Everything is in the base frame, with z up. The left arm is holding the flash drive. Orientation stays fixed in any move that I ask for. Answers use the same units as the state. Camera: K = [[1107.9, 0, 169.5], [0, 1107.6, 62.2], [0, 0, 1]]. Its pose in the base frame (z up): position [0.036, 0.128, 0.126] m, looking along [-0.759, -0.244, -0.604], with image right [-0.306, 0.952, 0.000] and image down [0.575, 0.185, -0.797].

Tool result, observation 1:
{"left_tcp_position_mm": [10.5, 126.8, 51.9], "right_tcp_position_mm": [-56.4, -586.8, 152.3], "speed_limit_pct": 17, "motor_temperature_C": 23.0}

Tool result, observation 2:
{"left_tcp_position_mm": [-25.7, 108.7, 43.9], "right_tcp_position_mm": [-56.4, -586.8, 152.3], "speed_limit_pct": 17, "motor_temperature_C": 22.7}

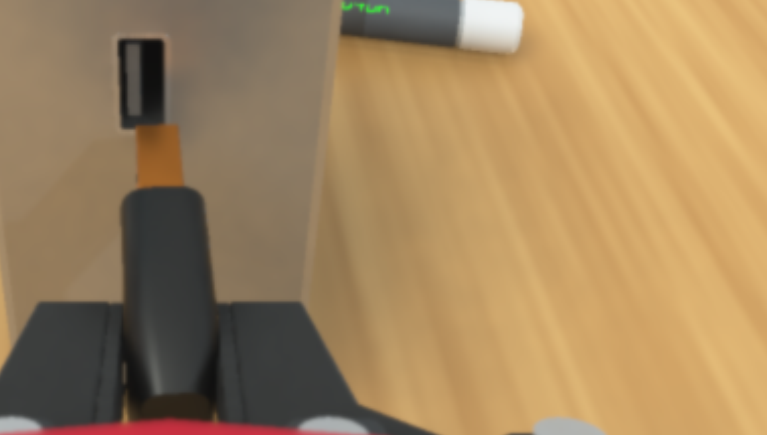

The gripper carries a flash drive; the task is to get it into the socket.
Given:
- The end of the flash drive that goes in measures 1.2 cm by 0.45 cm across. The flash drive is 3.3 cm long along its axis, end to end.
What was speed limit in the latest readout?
17%
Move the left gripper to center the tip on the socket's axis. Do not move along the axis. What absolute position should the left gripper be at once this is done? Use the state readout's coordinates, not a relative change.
[-25.2, 107.1, 51.1]
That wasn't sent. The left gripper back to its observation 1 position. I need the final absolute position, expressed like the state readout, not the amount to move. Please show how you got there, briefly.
Now at [-25.7, 108.7, 43.9]
Move by [36.2, 18.1, 8.0]
x: -25.7 + 36.2 = 10.5
y: 108.7 + 18.1 = 126.8
z: 43.9 + 8.0 = 51.9
=> [10.5, 126.8, 51.9]
